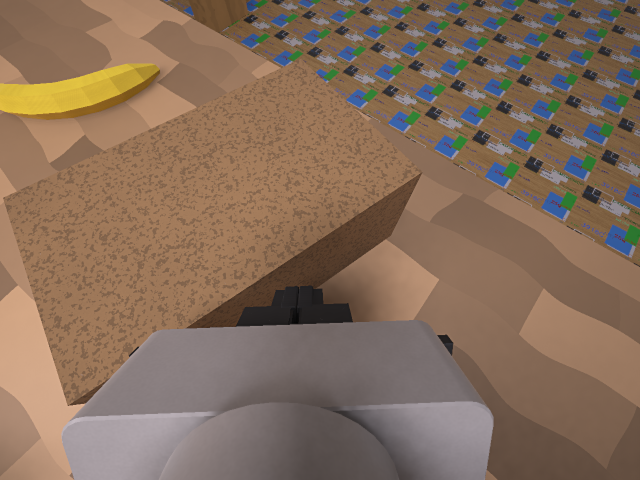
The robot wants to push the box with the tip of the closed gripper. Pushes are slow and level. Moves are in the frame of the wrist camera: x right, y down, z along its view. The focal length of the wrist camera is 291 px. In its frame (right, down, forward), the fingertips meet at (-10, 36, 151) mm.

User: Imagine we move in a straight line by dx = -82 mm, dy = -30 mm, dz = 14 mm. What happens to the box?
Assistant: It slides, and turns clockwise by about 30° (seen from above).

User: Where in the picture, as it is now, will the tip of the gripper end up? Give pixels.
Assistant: (156, 249)

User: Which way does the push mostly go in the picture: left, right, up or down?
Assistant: left

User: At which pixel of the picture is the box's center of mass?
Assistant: (236, 220)

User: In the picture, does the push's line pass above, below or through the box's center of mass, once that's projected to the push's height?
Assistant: Below it

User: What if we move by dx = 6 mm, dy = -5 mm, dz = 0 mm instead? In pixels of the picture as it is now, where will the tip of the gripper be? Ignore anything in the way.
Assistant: (312, 299)

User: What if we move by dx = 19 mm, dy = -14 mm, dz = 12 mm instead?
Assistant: (336, 279)
